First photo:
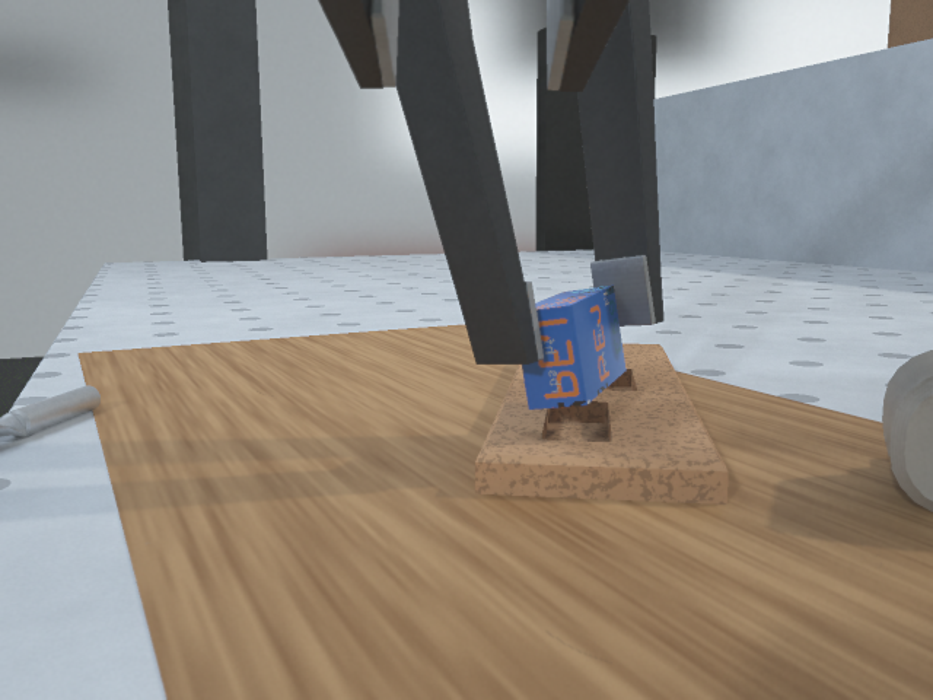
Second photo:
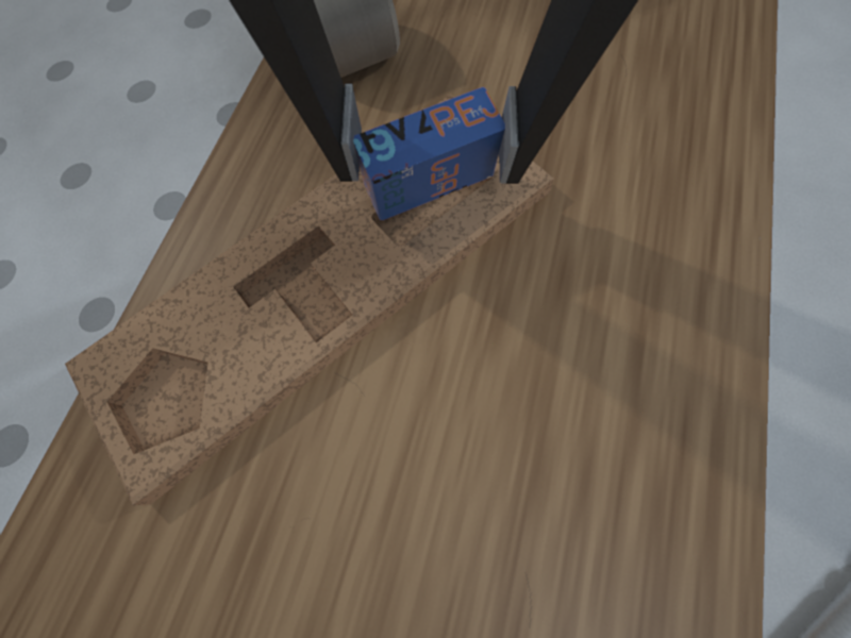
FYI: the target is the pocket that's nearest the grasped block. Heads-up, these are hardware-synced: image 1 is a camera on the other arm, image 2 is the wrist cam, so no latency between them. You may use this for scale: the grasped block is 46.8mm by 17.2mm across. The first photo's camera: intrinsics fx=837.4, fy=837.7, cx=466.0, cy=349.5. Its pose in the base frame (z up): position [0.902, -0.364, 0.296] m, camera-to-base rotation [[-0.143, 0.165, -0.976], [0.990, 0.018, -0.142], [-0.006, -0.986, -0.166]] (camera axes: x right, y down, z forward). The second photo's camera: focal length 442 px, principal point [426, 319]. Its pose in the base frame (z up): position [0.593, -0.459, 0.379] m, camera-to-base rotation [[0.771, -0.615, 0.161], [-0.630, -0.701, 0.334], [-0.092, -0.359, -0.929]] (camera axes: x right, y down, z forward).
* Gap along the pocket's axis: 9.5 mm
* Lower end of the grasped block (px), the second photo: [429, 179]
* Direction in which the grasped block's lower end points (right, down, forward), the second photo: [0.00, 0.23, 0.97]
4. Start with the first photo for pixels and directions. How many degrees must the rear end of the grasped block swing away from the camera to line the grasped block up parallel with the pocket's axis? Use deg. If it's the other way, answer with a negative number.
-1
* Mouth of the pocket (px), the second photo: [432, 196]
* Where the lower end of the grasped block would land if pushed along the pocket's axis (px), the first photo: [580, 419]
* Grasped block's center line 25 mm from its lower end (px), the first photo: [567, 306]
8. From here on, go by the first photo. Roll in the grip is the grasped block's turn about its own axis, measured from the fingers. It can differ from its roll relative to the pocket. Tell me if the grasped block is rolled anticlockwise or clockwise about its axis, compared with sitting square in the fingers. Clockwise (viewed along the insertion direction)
Anticlockwise
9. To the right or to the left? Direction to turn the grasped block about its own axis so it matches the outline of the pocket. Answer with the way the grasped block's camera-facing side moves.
Right
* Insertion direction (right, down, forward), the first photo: [0.01, 0.99, 0.17]
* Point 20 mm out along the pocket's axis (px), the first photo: [578, 353]
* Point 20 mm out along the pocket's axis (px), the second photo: [427, 161]
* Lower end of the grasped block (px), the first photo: [580, 388]
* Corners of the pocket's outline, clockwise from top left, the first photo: [548, 400], [608, 401], [612, 442], [540, 439]
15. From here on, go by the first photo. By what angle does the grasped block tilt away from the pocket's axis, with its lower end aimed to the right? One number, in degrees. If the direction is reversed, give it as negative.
10
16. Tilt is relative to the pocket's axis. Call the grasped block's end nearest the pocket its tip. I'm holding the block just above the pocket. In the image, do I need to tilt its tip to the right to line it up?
No
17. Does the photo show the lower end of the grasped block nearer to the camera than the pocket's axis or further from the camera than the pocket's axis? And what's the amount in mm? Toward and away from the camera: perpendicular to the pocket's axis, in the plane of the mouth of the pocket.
Nearer, 0.1 mm
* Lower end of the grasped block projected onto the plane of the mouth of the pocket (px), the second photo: [431, 194]
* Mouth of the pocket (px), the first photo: [577, 419]
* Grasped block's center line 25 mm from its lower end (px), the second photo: [429, 137]
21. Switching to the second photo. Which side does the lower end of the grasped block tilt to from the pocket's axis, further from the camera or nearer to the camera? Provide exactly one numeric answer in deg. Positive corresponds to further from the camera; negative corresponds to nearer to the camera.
8
